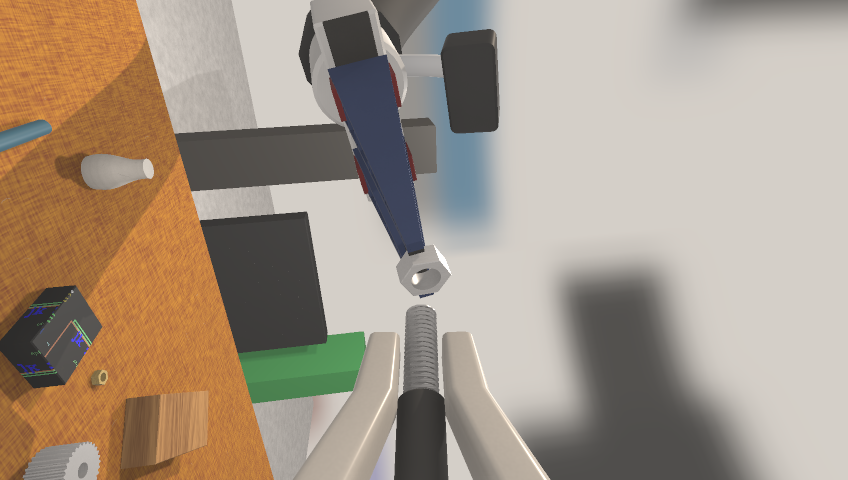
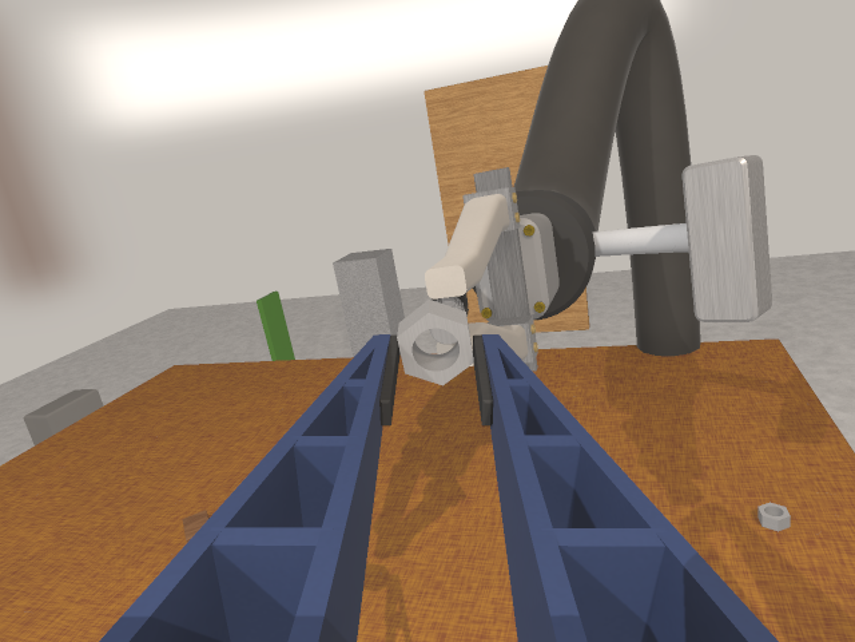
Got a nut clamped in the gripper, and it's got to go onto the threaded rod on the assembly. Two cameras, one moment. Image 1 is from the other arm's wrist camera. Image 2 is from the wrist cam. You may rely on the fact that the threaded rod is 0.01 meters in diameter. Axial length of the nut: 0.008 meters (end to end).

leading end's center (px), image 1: (426, 279)
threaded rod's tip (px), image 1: (421, 313)
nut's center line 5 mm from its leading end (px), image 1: (423, 269)
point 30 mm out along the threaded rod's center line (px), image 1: (420, 249)
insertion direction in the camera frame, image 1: [0.01, 0.66, -0.75]
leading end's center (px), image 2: (435, 334)
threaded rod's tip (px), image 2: (447, 327)
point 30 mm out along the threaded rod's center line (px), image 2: (445, 353)
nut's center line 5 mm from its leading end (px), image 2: (435, 343)
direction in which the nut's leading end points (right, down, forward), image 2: [0.01, -0.39, 0.92]
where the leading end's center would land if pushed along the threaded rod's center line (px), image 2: (438, 321)
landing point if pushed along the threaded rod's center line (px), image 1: (426, 317)

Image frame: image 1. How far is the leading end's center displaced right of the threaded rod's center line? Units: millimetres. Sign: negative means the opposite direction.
1.8

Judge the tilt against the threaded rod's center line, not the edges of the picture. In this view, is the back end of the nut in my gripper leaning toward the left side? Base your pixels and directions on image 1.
Yes

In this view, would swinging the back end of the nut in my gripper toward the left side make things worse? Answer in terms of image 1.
Yes

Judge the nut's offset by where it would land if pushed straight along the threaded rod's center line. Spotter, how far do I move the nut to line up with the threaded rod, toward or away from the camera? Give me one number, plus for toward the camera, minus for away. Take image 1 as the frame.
+2.2 mm

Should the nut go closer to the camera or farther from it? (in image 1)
Closer

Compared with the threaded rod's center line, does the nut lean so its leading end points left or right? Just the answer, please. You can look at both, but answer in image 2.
left
